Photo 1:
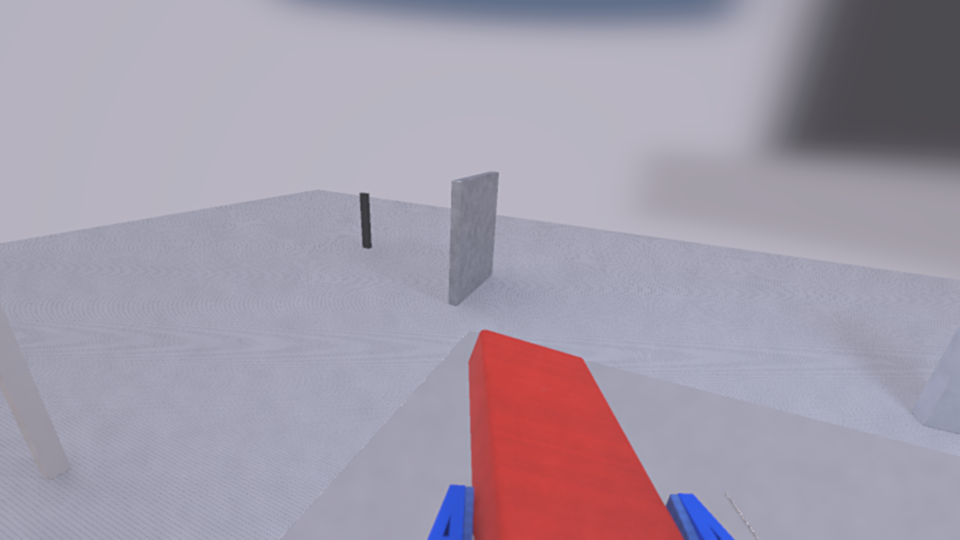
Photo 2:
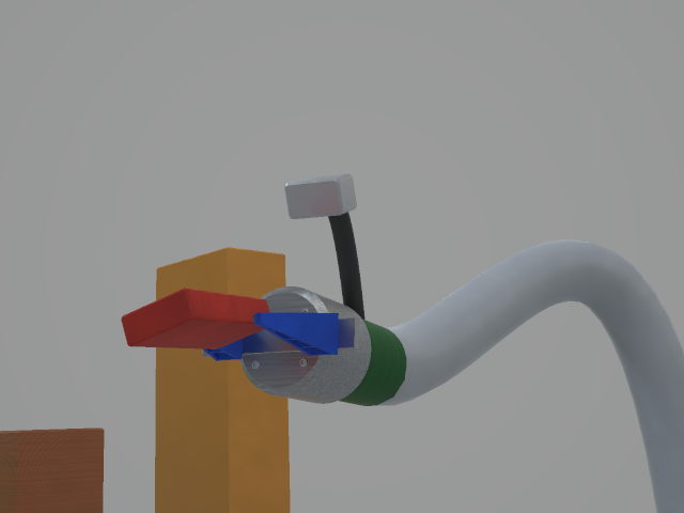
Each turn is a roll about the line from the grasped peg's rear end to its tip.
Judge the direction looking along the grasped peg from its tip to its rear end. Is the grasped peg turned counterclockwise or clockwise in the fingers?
counterclockwise
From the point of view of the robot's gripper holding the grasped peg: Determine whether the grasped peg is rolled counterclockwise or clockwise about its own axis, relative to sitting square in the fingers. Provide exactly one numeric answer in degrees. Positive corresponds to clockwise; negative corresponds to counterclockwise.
17
